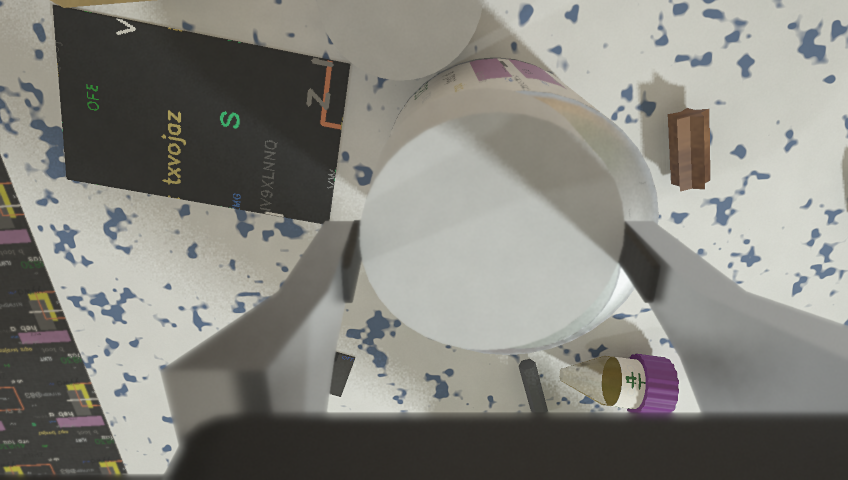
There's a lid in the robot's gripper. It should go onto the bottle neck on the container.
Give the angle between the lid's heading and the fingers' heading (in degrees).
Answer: 1
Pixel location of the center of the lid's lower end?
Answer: (482, 201)
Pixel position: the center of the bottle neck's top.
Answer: (526, 273)
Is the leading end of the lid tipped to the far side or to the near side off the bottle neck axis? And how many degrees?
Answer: 1 degree to the near side
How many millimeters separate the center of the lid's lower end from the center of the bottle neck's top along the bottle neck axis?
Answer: 1.9 mm
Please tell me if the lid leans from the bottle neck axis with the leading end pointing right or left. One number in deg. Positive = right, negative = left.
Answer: 1
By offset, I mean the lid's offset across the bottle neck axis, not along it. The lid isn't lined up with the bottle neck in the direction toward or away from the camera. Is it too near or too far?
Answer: Too near
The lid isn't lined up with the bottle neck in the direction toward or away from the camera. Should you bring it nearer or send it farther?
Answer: Farther
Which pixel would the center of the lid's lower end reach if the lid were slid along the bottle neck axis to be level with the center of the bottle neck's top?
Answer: (481, 199)
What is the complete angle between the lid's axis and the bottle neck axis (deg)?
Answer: 1
